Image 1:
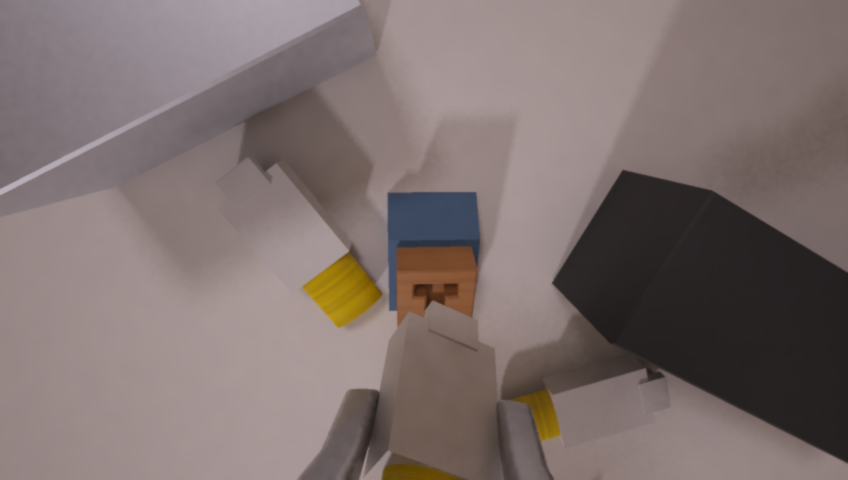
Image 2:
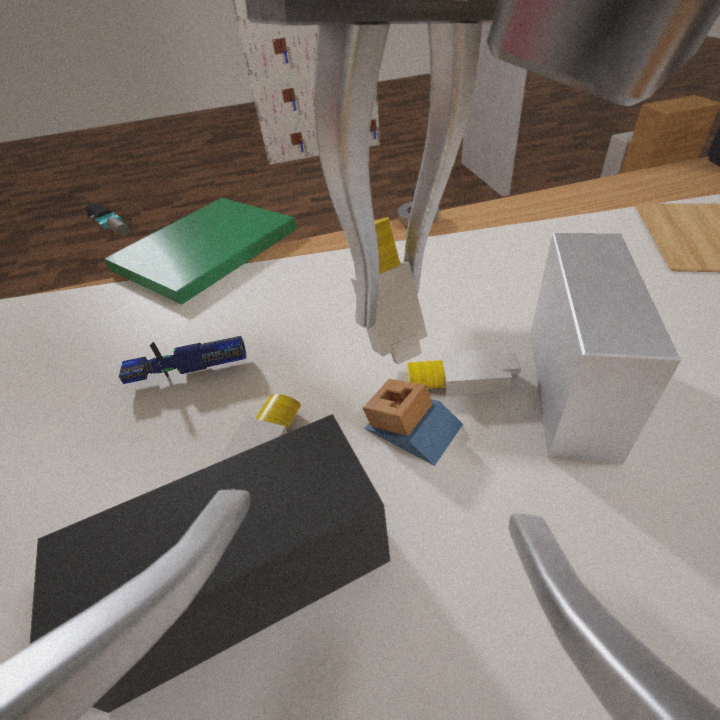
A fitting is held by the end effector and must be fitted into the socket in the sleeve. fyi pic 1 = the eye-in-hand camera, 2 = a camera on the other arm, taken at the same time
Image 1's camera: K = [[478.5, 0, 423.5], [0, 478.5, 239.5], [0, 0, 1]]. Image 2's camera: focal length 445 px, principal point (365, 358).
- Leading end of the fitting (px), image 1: (442, 325)
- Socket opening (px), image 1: (436, 302)
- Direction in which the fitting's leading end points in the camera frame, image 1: [0.08, -0.57, 0.81]
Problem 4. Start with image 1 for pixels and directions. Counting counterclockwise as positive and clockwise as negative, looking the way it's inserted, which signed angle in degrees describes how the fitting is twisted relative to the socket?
-26°
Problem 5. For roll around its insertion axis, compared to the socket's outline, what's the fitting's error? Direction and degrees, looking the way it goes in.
Clockwise 26°
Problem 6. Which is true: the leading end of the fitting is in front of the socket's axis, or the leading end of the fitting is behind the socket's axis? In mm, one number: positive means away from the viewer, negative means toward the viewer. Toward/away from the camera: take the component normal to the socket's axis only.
-12.8
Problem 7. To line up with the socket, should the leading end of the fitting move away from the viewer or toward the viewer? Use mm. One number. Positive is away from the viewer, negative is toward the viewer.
12.8
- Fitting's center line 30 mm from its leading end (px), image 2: (382, 280)
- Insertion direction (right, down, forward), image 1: [-0.06, -0.55, 0.83]
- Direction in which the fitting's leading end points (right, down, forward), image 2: [0.28, 0.88, 0.39]
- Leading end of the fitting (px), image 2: (403, 355)
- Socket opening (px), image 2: (393, 395)
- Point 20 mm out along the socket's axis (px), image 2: (378, 358)
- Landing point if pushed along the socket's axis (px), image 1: (434, 263)
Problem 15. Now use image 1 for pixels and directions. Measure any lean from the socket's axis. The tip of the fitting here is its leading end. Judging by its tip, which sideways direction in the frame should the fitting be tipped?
Left
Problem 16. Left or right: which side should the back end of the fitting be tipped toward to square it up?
Right
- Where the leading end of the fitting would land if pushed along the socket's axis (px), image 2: (419, 399)
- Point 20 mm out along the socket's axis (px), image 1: (443, 360)
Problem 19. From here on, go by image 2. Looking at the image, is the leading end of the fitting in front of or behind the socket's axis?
In front
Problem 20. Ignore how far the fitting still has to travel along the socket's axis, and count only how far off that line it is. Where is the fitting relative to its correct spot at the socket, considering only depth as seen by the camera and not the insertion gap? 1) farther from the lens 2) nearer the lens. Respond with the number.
2
